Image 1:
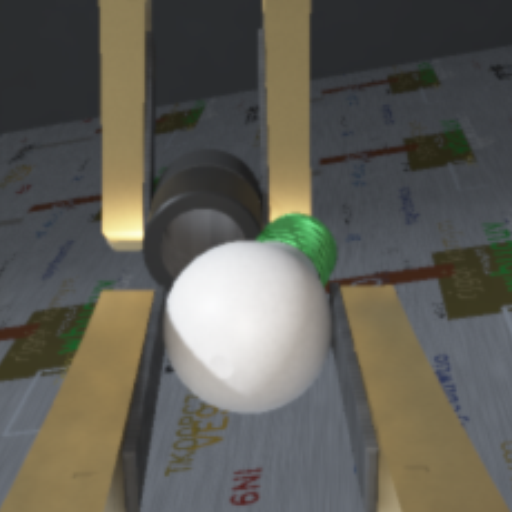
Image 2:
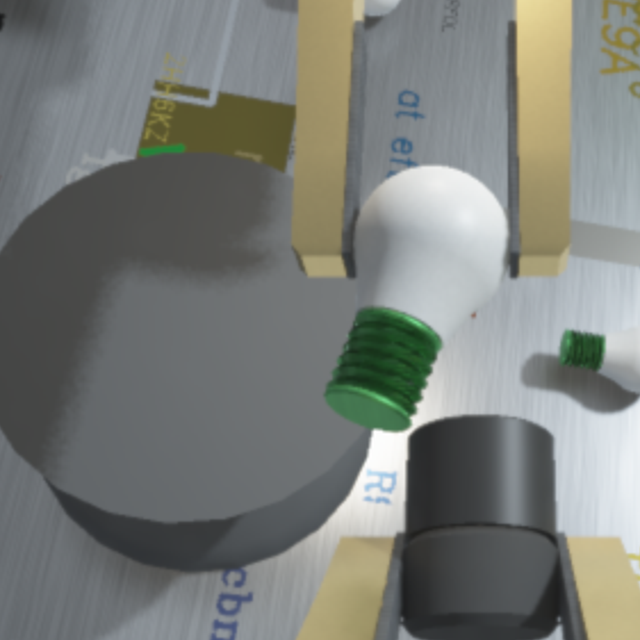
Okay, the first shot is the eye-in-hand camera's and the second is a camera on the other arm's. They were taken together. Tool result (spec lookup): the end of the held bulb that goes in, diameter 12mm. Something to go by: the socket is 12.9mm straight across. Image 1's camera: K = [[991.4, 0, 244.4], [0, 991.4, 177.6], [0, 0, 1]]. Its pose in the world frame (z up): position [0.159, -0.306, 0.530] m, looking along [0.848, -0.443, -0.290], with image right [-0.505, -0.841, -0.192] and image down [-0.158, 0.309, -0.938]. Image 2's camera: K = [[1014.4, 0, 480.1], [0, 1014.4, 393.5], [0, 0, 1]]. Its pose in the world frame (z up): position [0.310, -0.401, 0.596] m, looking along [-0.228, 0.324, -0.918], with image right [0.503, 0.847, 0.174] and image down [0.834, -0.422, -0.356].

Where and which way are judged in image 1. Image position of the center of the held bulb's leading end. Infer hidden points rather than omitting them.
[299, 248]
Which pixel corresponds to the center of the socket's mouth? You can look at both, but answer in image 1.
[203, 249]
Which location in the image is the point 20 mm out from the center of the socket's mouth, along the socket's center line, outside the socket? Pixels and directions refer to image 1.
[198, 306]
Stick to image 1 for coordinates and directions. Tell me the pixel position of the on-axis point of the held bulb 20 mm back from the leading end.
[260, 307]
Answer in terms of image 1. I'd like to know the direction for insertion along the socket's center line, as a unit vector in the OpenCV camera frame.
[-0.01, -0.30, 0.95]
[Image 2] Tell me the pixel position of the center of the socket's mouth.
[480, 438]
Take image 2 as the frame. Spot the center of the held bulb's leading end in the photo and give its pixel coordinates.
[366, 413]
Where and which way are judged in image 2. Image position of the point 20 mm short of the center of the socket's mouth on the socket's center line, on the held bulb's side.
[480, 294]
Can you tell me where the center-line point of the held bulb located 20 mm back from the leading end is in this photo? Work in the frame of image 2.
[419, 279]
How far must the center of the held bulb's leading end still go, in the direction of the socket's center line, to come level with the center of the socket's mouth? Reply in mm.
3 mm
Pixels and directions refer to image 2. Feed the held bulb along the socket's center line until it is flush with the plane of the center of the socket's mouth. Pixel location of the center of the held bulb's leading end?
[365, 436]
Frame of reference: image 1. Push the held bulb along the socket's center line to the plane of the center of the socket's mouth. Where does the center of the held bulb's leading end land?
[298, 241]
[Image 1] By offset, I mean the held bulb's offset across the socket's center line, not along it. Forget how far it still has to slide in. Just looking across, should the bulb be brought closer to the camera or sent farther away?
farther away
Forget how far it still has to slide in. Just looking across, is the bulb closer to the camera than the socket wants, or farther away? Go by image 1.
closer
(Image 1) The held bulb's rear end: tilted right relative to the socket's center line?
No
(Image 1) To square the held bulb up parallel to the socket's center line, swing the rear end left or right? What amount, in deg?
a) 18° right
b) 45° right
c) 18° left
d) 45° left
a
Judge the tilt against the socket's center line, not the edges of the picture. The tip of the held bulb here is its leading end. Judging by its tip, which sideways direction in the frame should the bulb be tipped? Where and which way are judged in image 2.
Right
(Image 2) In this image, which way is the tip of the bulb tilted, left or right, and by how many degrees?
Left, 18 degrees
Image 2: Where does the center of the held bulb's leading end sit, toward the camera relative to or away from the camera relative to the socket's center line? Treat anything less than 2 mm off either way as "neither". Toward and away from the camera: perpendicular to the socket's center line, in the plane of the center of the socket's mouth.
neither
